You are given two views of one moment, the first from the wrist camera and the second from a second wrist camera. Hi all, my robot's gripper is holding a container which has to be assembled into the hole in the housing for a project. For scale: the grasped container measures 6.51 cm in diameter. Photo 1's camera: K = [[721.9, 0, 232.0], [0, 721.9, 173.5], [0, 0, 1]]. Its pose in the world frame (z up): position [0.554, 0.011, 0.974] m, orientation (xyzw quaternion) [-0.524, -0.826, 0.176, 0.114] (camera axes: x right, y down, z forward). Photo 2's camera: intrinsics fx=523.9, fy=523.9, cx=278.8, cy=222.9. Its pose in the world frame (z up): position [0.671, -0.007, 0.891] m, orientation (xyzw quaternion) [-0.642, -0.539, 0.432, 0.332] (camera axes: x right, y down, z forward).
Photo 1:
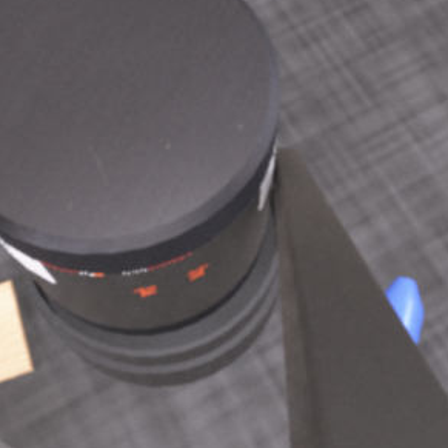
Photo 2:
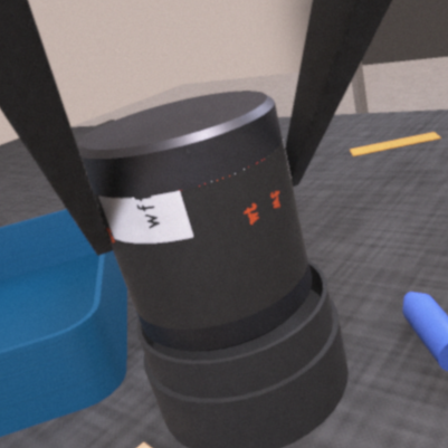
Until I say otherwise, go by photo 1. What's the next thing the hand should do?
It's lined up and straight, so guide it straight in.
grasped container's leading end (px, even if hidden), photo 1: (147, 217)
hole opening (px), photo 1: (151, 221)
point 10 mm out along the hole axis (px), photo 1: (147, 208)
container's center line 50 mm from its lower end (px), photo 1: (120, 132)
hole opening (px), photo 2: (232, 298)
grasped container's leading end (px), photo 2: (227, 298)
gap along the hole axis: 0.4 mm
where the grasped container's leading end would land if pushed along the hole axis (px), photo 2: (228, 299)
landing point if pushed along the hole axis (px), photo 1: (147, 218)

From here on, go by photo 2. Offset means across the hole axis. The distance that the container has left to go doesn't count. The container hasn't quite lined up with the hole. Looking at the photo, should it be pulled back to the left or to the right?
It should be pulled back to the right.

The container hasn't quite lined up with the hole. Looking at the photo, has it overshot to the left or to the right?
It has overshot to the left.
